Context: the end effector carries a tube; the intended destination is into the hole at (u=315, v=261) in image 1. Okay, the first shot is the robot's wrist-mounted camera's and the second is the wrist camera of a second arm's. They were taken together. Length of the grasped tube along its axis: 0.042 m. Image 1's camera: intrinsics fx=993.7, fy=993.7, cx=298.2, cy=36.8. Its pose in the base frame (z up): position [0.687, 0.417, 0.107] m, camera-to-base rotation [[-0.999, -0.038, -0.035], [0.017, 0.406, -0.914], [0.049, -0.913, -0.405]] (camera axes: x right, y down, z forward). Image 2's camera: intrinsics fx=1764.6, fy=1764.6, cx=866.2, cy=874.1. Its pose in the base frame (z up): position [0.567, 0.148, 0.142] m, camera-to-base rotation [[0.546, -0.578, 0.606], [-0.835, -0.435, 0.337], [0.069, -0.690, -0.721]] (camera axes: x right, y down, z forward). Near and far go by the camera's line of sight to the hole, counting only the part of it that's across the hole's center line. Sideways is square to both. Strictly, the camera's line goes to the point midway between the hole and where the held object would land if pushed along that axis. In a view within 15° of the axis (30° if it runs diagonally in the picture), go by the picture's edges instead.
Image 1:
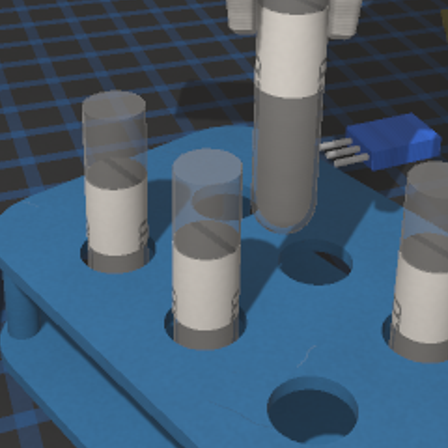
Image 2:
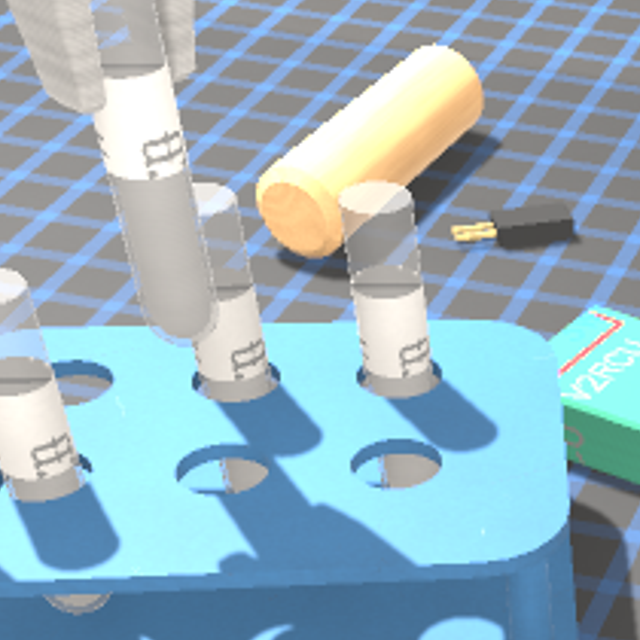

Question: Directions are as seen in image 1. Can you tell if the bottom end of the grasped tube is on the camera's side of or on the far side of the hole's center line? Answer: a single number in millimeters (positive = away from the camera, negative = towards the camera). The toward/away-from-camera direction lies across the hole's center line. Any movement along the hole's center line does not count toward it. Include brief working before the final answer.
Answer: Image 1: tip at [282, 227], hole at [315, 261]
Image 2: tip at [187, 340], hole at [222, 468]
Let g be the gap along the axis, d the offset away from image 1's camera, and s the offset to the right in image 1
s ≈ -4.8 mm
In image 1 it looks 3.9 mm out along the axis: 0.8 g + 0.59 d + 0.01 s = 3.9
In image 2 it looks 14.7 mm out along the axis: 0.84 g - 0.45 d - 0.29 s = 14.7
Solving: g = 11.3 mm, d = -8.6 mm
Answer: -8.6
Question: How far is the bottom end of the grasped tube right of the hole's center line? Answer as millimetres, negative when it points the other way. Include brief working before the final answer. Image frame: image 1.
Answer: Tip at [282, 227], hole at [315, 261]
Gap along the axis ≈ 11.2 mm
Pushed straight in, it lands at [278, 298]
Its miss has a component of 34.7 px left
Scale that way ≈ 7.26 px/mm
Offset = 34.7 / 7.26 = 4.8 mm
Answer: -4.8
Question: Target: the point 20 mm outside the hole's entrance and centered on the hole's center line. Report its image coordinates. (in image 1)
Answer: [324, 138]
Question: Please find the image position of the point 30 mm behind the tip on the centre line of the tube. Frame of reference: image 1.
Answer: [293, 13]
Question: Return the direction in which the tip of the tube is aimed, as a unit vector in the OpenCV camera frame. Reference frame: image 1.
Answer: [-0.05, 0.91, 0.40]
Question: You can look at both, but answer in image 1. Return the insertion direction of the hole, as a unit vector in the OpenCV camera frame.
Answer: [-0.05, 0.91, 0.40]
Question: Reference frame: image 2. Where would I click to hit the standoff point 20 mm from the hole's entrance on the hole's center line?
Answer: [186, 311]
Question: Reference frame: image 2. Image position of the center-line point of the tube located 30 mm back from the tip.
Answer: [127, 77]
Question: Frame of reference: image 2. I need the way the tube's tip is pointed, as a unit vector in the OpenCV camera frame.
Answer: [-0.07, 0.69, 0.72]
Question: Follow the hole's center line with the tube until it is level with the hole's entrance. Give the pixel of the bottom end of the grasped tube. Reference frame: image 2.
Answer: [207, 425]
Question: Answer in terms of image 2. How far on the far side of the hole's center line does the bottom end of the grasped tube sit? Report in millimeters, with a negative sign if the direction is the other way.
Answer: +9.7
